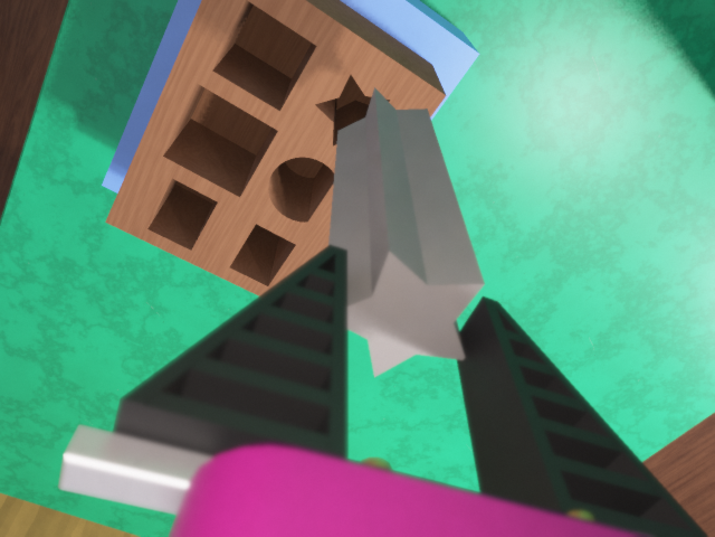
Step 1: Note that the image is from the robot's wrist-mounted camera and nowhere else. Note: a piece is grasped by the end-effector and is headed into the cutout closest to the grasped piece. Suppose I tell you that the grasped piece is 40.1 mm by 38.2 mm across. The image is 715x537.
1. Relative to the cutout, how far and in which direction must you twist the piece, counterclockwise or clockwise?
Twist it 11° clockwise.
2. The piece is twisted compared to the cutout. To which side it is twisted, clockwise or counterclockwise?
Counterclockwise
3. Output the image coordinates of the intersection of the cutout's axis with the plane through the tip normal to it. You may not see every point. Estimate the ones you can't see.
(352, 160)
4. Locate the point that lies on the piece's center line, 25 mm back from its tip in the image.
(388, 155)
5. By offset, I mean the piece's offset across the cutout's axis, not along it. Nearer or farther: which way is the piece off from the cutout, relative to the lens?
Nearer
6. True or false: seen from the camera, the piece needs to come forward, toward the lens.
False
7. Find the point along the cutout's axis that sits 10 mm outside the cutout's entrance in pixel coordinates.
(353, 120)
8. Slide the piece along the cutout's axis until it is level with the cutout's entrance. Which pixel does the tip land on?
(380, 91)
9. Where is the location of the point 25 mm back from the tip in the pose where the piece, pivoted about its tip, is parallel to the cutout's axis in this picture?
(388, 155)
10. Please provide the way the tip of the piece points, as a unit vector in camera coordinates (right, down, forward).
[0.00, -0.56, 0.83]
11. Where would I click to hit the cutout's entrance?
(353, 114)
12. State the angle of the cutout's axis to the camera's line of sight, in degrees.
18
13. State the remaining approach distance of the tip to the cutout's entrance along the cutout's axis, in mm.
63 mm
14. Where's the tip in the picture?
(385, 133)
